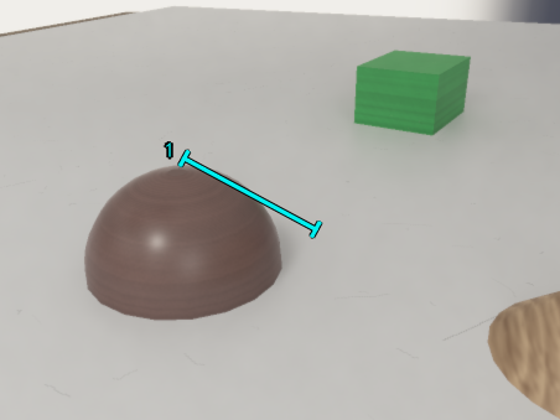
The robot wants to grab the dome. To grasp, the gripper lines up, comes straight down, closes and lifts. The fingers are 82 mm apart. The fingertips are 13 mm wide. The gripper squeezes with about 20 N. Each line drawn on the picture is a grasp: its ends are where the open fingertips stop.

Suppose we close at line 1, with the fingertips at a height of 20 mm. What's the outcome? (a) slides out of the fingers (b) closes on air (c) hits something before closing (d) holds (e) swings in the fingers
a
